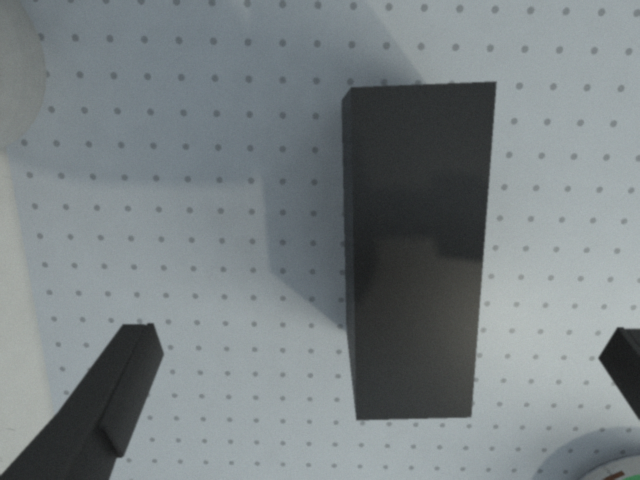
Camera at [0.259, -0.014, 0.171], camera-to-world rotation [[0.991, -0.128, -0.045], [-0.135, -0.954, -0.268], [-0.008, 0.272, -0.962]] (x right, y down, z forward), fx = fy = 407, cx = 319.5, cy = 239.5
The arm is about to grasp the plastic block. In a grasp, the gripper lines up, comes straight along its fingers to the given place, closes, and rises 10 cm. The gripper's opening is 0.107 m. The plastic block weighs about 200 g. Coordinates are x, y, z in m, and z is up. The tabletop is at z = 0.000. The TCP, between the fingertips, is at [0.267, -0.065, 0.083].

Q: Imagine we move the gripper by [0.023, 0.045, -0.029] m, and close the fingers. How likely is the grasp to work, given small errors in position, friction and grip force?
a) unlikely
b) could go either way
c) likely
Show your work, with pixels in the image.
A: Open fingertips: [240, 133] and [628, 135]
Their height above the table: 0.055 m
Way in: clear.
The fingers overlap it by 0.006 m from their tips.
Width at the pads: 0.037 m
Once gripped, the pads press on it head-on.
Weight: about 200 g
Center of mass: [399, 243]
The pads can hold that.
Answer: c
